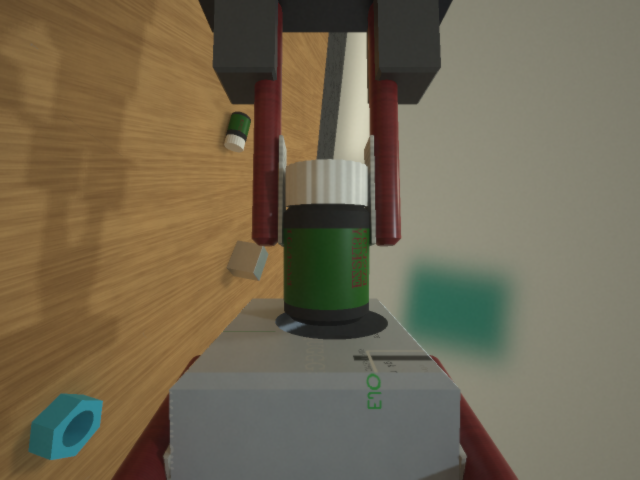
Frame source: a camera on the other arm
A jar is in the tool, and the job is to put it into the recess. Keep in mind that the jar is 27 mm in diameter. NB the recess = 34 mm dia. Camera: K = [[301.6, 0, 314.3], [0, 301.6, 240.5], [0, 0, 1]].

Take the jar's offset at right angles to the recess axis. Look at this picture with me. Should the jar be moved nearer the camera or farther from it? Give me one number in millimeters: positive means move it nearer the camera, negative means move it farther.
+4.5 mm

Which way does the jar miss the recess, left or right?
left

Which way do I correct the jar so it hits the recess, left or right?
right
